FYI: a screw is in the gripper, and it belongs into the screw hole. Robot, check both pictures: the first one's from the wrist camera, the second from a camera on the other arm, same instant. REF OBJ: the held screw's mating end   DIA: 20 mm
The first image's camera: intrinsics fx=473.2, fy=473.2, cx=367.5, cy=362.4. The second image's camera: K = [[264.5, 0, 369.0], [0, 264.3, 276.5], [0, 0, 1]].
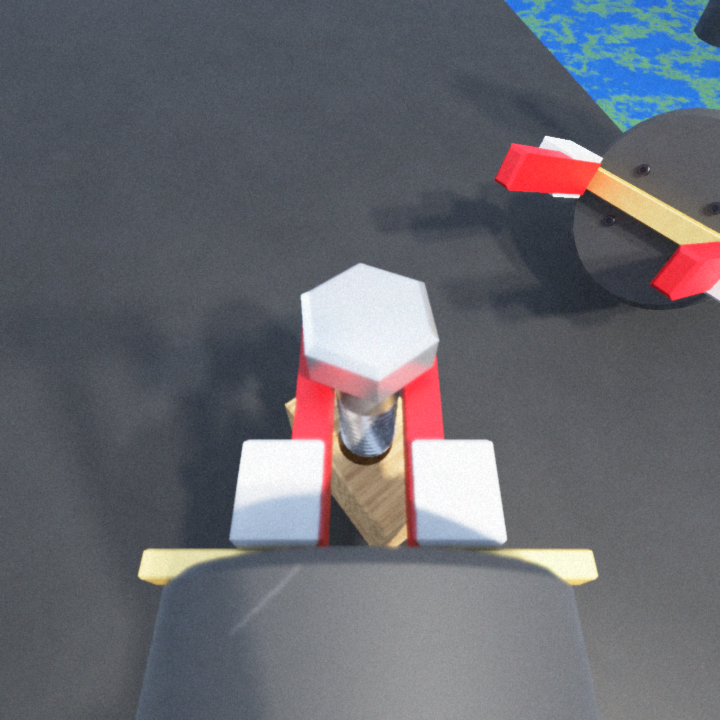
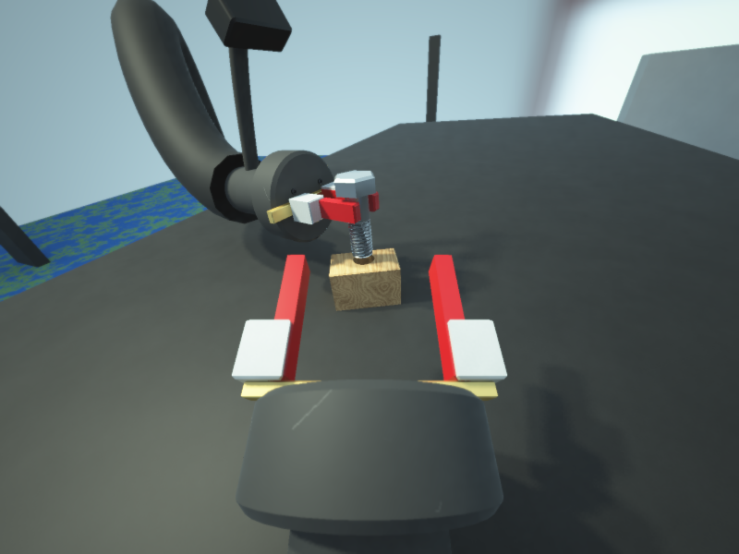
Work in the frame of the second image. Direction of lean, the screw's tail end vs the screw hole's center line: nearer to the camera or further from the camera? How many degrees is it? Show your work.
If it were straight, the screw would be seen about 60° from end-on
It's seen about 62° from end-on
Its tail end leans 62 - 60 = 2° further from the camera, so its tip points nearer to the camera
Answer: 2 degrees further
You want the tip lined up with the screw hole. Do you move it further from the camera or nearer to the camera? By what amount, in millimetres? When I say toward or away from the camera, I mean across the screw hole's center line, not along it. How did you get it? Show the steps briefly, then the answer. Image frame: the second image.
The second image: tip at [362, 253], screw hole at [363, 259]
The first image: tip at [367, 432], screw hole at [365, 439]
Let g be the gap along the axis, d the offset away from the second image's camera, and s the offset to the right in the second image
s ≈ -0.5 mm
In the second image it looks 5.0 mm out along the axis: 0.86 g + 0.51 d = 5.0
In the first image it looks 2.5 mm out along the axis: 0.4 g - 0.58 d + 0.71 s = 2.5
Solving: g = 6.2 mm, d = -0.6 mm
Answer: 0.6 mm further
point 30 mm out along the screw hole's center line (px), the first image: [366, 401]
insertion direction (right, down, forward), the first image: [-0.02, 0.54, 0.84]
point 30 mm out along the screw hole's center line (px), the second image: [360, 229]
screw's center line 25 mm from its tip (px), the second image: [359, 228]
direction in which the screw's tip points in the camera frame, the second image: [0.08, 0.83, 0.55]
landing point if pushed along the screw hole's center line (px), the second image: [363, 259]
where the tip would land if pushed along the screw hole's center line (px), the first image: [367, 439]
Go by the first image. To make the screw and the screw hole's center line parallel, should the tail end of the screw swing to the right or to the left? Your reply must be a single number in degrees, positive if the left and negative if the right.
-1
